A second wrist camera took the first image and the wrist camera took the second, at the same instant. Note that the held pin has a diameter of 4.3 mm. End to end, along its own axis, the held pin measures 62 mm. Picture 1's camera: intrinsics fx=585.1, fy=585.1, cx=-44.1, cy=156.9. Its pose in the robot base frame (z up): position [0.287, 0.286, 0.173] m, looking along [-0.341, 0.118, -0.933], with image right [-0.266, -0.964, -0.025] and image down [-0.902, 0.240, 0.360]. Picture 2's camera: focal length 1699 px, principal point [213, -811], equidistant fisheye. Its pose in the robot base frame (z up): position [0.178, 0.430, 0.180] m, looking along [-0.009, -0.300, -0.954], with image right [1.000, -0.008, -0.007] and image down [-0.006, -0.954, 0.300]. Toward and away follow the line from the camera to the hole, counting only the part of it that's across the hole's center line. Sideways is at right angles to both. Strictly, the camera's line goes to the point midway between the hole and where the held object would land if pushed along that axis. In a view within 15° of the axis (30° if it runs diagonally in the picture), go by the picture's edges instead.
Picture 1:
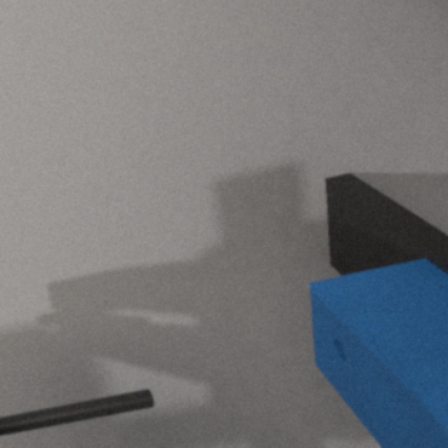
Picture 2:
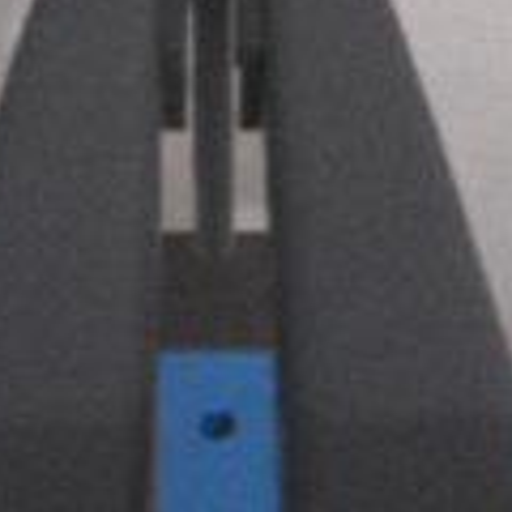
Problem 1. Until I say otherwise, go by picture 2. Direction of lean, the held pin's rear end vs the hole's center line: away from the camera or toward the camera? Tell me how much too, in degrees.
0 deg
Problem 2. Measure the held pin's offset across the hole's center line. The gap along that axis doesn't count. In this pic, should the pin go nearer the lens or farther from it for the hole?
Farther
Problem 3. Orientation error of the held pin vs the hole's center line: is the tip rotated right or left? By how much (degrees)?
0 deg
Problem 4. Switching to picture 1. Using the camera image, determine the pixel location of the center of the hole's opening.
[339, 350]
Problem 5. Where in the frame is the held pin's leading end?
[152, 397]
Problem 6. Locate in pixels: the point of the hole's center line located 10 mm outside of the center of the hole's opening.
[295, 358]
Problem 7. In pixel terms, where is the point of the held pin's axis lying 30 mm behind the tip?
[29, 421]
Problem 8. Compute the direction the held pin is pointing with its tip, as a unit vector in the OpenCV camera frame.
[0.96, -0.24, -0.12]
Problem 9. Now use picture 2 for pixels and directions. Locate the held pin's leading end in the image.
[214, 252]
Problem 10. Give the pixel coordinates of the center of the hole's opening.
[216, 424]
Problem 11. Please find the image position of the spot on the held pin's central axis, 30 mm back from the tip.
[212, 76]
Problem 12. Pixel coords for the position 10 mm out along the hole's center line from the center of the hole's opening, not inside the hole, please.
[216, 386]
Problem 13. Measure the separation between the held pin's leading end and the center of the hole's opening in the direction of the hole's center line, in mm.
44.8 mm
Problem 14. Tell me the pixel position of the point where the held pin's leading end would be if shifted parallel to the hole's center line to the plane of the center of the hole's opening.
[217, 446]
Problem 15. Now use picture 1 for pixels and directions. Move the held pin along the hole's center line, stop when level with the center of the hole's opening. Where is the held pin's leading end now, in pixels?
[348, 360]
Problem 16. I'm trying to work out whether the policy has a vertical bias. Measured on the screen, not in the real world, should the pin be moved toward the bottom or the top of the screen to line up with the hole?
Top
